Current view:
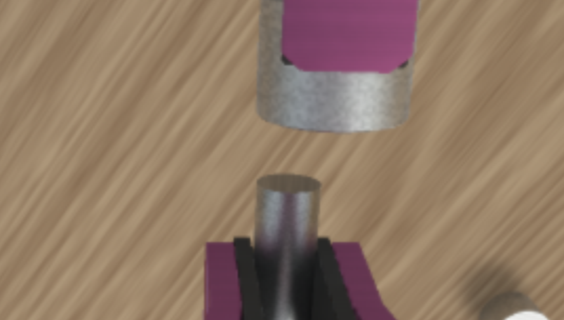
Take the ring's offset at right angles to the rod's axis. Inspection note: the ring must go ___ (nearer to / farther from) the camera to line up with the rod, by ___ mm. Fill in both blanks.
Farther from, 2.6 mm
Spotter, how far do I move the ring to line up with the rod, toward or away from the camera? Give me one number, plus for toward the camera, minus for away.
-2.6 mm
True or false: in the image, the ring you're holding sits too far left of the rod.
False
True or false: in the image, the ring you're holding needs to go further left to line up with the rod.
True
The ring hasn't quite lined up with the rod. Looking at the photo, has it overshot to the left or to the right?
It has overshot to the right.
